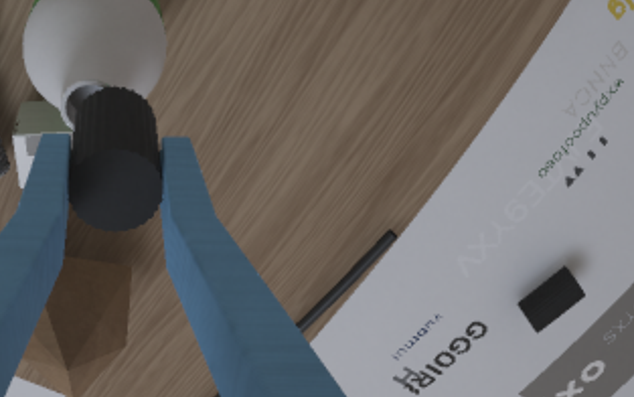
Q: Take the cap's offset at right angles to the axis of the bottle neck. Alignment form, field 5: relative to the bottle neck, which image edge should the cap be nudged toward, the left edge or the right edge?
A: Left edge

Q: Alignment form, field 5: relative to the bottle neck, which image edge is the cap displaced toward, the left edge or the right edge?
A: Right edge
